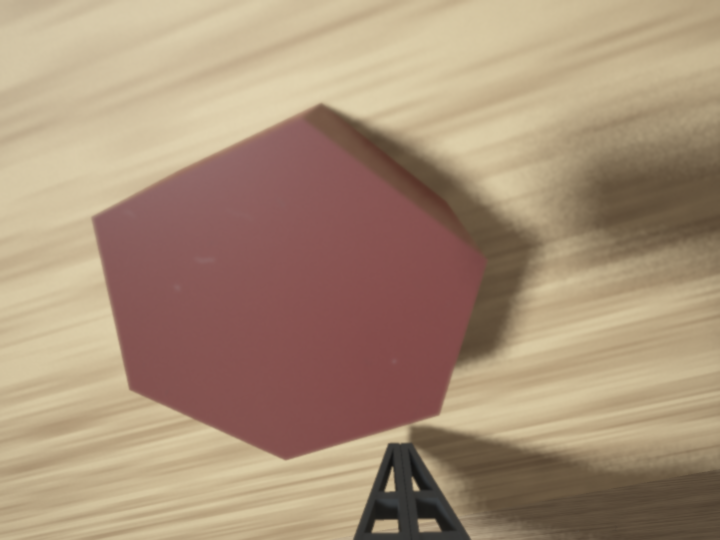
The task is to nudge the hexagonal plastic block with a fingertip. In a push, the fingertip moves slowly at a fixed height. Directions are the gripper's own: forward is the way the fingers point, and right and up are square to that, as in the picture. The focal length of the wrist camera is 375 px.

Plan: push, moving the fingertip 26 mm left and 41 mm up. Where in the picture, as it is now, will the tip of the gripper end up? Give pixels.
[301, 345]

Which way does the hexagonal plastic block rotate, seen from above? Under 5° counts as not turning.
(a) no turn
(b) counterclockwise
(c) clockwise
c
